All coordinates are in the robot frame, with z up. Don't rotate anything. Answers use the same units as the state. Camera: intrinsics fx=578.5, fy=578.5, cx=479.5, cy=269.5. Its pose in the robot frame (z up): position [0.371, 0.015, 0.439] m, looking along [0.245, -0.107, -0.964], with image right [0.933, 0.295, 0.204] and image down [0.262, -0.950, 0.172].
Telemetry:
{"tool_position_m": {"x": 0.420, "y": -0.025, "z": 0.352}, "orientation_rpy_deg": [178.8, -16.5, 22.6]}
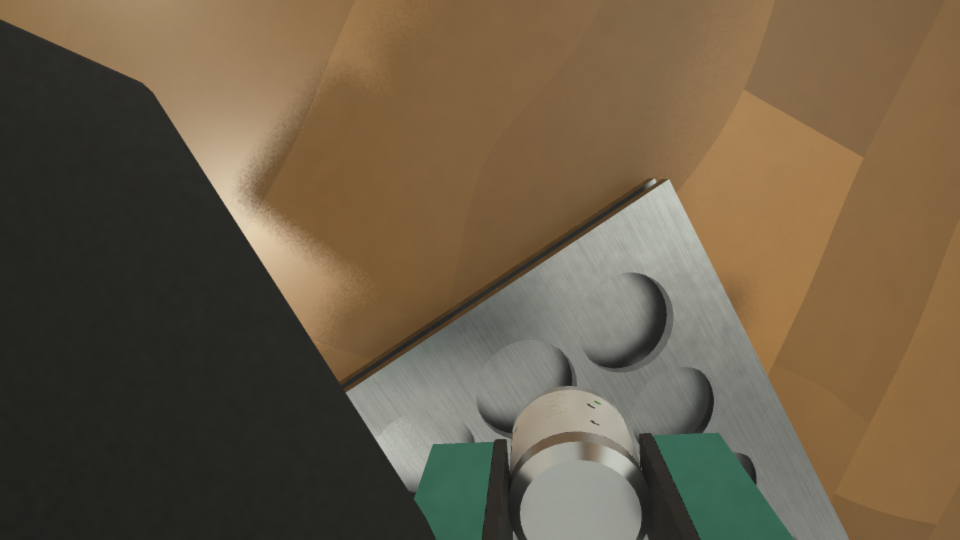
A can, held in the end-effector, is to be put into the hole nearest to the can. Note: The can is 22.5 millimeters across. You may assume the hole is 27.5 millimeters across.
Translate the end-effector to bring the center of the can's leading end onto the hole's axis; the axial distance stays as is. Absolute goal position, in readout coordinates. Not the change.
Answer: {"x": 0.424, "y": -0.029, "z": 0.352}
